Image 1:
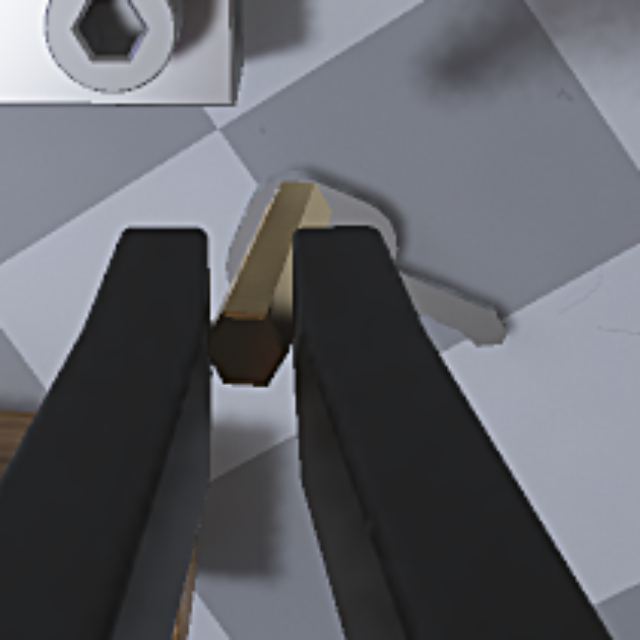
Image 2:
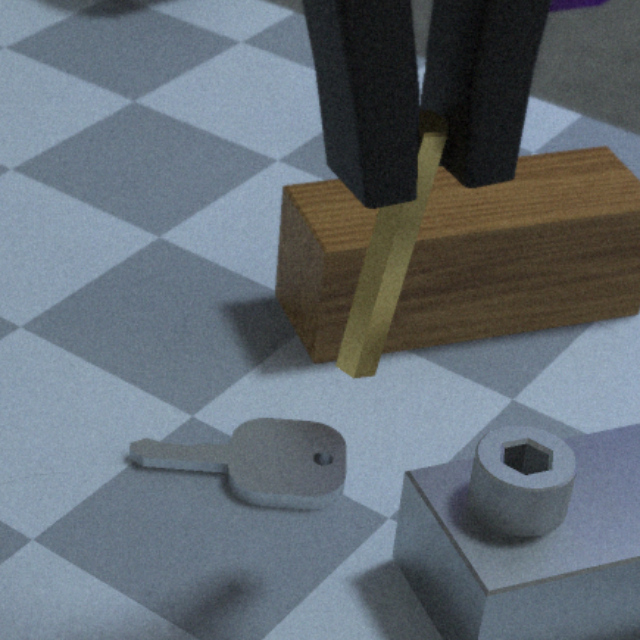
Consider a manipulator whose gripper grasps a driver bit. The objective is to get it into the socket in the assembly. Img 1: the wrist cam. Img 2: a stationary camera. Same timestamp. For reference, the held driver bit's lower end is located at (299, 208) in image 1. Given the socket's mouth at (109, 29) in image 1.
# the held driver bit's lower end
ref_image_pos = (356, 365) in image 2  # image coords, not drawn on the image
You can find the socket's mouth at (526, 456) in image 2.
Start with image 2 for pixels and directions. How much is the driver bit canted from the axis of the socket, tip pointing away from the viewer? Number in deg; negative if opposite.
+4
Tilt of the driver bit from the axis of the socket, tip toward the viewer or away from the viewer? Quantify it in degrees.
4° away
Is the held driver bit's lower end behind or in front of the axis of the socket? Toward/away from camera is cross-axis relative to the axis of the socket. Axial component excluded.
Behind
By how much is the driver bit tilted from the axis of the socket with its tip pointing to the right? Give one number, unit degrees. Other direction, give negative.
-7
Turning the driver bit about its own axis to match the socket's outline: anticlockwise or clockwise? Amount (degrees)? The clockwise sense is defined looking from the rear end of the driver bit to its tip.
0°
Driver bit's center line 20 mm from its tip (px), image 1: (280, 256)
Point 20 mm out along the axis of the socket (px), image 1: (85, 74)
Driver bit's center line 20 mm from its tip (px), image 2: (382, 273)
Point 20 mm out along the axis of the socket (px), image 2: (546, 360)
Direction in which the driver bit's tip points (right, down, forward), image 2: [-0.15, 0.71, 0.68]
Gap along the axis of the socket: 10 mm
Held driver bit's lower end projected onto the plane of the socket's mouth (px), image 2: (351, 410)
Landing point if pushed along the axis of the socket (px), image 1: (300, 180)
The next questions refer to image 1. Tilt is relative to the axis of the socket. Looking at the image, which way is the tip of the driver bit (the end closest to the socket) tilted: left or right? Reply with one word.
right
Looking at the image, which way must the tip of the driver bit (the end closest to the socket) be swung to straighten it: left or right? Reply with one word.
left
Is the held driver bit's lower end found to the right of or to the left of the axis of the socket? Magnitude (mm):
28 mm right
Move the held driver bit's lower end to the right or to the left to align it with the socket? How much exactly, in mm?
28 mm left
